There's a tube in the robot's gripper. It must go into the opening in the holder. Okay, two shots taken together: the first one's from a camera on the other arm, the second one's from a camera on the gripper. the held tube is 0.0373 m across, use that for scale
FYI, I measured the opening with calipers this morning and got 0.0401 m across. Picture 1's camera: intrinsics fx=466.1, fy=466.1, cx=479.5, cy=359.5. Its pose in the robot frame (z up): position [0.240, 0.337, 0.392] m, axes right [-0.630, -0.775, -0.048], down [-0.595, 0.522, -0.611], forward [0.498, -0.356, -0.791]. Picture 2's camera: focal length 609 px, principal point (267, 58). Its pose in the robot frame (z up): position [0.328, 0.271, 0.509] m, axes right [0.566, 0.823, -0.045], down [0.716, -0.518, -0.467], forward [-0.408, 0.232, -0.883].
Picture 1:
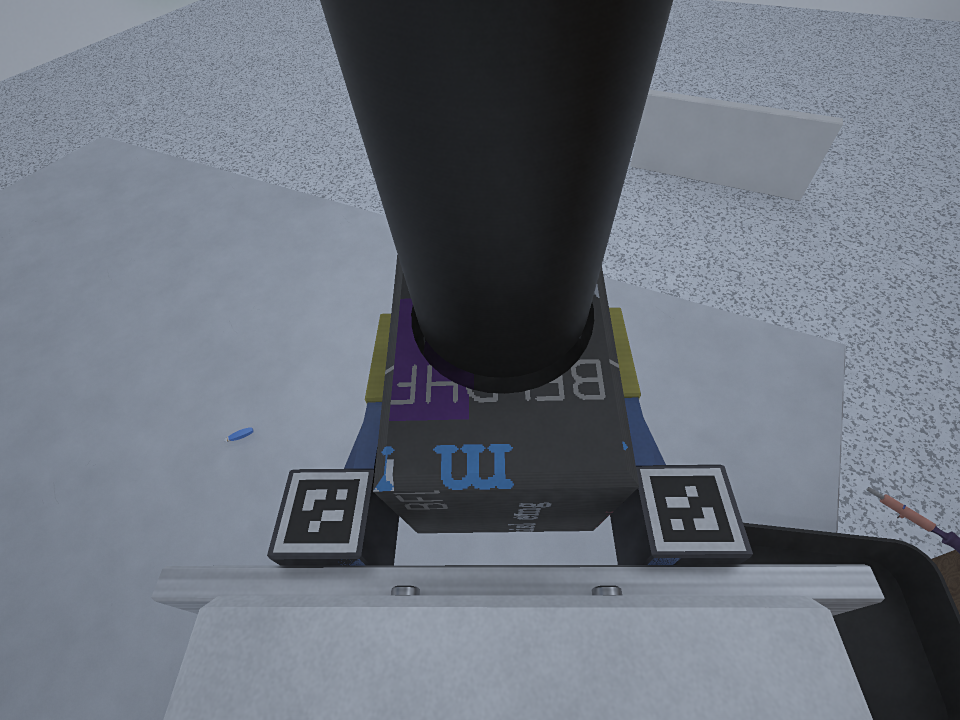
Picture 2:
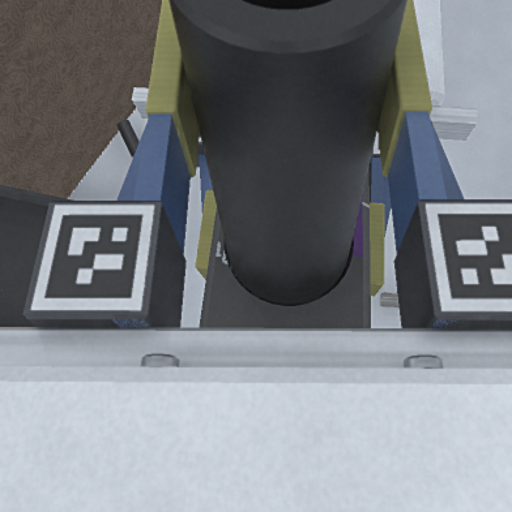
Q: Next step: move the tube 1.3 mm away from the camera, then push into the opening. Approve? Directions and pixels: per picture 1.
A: Not yet. That move goes the wrong way. Shift the tube 1.3 mm towards the camera. Then push it straight in.
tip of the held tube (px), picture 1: (501, 301)
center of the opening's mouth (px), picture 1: (501, 310)
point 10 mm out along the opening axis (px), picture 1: (501, 282)
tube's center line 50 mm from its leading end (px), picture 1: (497, 63)
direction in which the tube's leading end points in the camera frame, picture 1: [0.05, 0.48, 0.88]
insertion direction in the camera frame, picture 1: [0.05, 0.48, 0.88]
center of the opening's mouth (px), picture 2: (288, 238)
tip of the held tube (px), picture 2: (288, 240)
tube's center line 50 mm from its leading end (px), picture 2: (287, 165)
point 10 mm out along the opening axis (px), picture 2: (288, 226)
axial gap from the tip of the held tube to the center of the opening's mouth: 1.7 mm
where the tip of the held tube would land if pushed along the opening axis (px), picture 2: (288, 242)
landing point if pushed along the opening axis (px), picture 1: (501, 305)
